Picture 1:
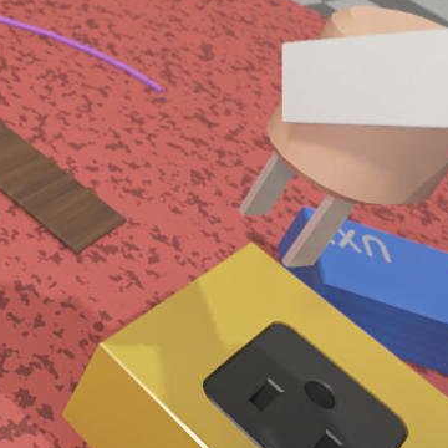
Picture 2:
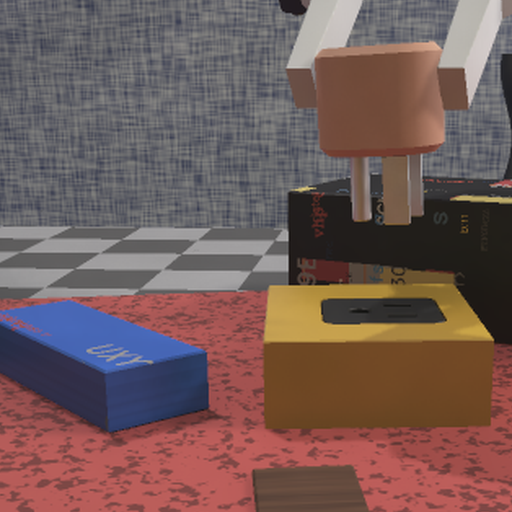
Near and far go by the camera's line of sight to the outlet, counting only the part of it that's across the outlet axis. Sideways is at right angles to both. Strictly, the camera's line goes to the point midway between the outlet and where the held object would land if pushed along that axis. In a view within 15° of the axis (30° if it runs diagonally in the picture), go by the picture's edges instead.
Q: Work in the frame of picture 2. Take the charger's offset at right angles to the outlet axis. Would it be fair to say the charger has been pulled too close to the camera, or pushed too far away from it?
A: pulled

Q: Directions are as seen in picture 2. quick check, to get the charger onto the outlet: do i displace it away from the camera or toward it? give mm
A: away from the camera, 18.6 mm

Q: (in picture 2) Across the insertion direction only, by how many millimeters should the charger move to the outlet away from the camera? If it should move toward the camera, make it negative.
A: +18.6 mm

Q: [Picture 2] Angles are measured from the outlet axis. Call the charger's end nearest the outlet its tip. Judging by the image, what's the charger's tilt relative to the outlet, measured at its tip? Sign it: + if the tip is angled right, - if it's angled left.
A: 3°
